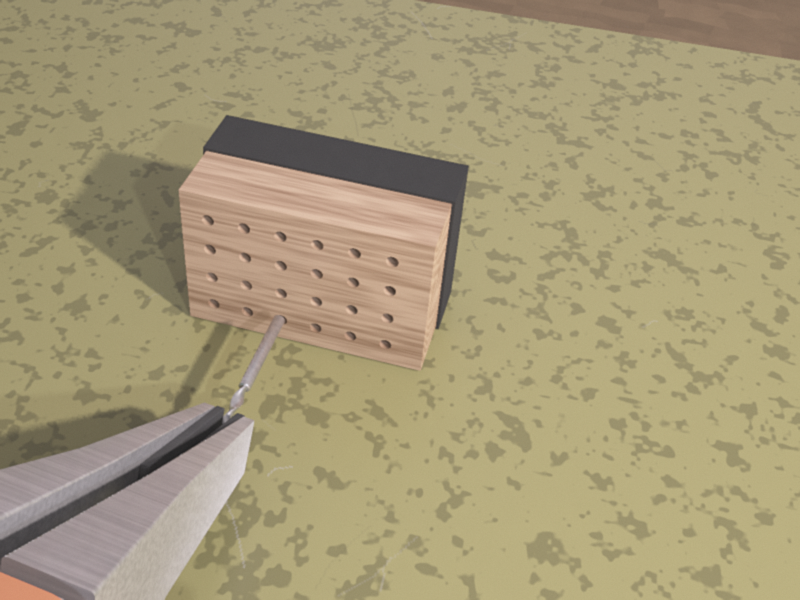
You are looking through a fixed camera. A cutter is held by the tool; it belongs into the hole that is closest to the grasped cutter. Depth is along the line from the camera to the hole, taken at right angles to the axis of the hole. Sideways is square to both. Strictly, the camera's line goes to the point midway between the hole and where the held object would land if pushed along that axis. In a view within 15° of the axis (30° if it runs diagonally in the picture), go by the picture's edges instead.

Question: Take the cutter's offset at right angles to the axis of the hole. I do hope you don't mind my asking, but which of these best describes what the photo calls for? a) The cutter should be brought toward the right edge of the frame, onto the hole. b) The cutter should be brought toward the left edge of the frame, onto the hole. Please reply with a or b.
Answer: b
